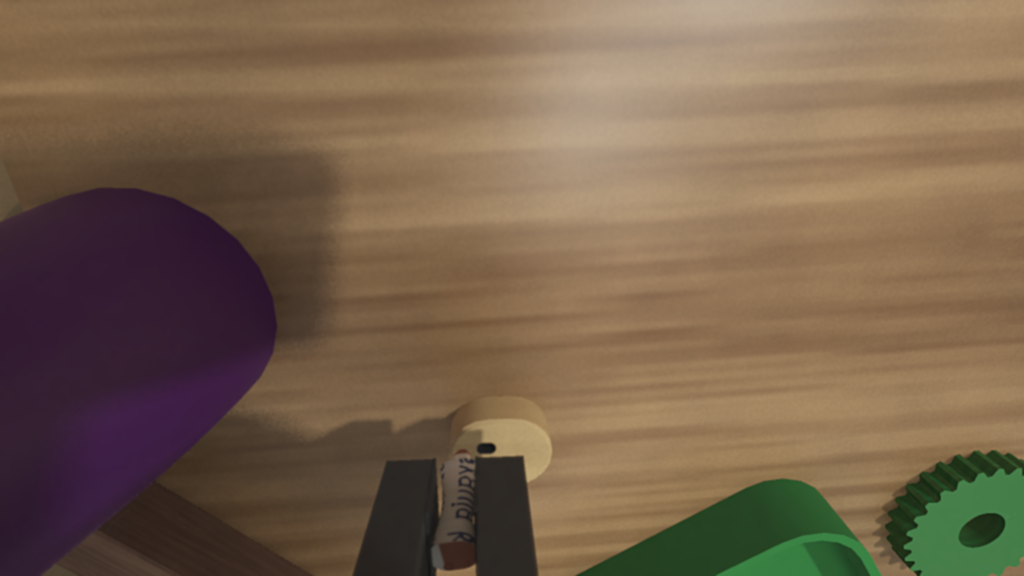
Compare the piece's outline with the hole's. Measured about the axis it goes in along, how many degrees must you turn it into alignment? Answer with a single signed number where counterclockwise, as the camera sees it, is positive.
-8 degrees
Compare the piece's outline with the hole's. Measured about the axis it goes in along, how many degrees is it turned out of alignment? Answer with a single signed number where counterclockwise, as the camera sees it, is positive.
+8 degrees
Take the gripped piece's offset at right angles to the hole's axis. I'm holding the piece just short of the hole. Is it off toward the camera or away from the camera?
It's off toward the camera.
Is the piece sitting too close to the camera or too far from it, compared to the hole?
Too close
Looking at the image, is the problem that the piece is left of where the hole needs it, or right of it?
It's left of it.
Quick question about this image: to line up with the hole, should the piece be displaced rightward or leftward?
It should be displaced rightward.
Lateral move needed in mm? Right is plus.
5.6 mm
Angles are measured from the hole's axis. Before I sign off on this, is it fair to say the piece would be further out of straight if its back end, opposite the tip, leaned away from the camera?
Yes
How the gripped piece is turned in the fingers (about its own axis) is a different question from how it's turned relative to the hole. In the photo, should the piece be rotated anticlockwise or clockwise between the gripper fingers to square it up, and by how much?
It should be rotated 8° clockwise between the fingers.
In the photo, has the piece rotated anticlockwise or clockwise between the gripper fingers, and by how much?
It has rotated 8° anticlockwise between the fingers.
